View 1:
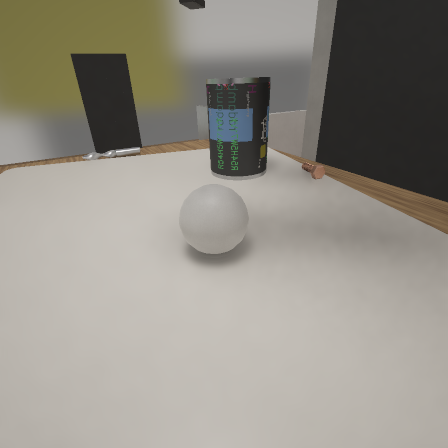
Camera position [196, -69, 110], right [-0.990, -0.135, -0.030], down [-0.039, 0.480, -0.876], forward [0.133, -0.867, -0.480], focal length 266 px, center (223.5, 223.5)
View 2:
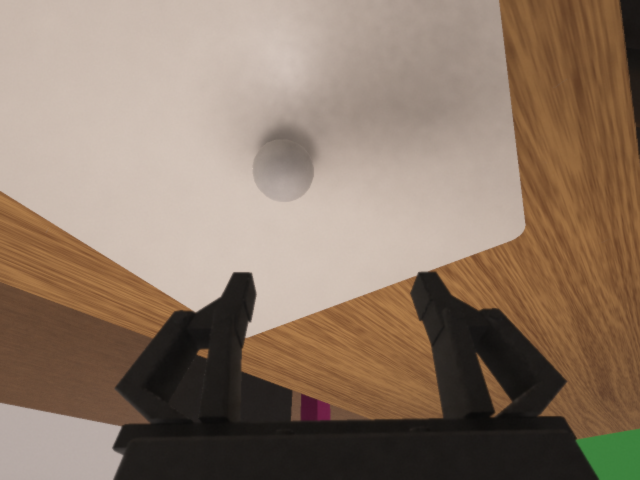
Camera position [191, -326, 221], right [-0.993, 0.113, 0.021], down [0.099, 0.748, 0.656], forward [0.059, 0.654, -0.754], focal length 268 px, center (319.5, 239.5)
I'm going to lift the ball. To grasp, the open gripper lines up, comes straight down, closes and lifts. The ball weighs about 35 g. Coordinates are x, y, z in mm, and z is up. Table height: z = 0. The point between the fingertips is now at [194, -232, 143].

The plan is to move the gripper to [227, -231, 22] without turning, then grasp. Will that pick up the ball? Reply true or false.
true

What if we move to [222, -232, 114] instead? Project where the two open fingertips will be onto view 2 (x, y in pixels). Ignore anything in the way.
[211, 245] and [346, 245]

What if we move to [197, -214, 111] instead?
[265, 260] and [388, 259]

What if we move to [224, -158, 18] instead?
[265, 234] and [338, 234]

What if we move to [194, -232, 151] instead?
[251, 298] and [419, 297]
